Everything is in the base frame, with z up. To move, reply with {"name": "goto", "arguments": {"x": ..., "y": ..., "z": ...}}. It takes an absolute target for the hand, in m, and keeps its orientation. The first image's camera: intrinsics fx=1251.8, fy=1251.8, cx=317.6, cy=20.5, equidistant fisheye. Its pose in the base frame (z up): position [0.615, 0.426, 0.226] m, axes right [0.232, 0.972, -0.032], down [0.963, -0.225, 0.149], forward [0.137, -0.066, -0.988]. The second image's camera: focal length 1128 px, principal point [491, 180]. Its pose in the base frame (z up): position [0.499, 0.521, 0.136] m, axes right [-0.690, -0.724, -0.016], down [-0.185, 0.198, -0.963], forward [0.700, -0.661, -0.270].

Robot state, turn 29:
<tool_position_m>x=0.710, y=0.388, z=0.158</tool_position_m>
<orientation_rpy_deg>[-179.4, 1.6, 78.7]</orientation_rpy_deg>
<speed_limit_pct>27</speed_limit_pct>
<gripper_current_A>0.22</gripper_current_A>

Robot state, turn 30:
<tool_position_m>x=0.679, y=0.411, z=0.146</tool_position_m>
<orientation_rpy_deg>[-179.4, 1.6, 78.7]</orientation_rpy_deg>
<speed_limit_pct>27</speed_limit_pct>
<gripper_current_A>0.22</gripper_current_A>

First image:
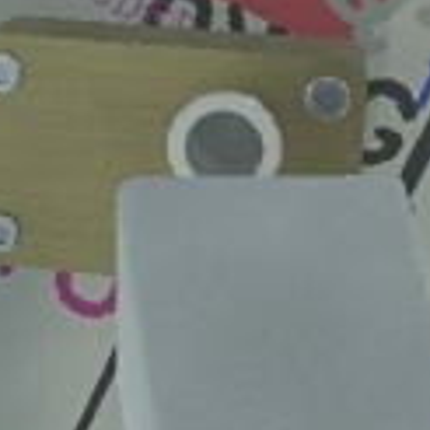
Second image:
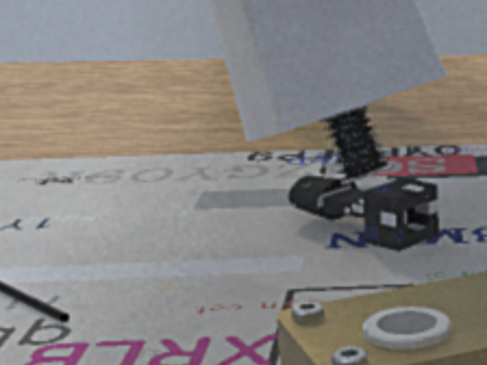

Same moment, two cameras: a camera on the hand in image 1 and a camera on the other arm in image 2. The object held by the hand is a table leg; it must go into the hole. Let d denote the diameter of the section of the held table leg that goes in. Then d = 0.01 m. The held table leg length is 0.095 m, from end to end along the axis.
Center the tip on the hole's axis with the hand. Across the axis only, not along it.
{"name": "goto", "arguments": {"x": 0.675, "y": 0.406, "z": 0.146}}
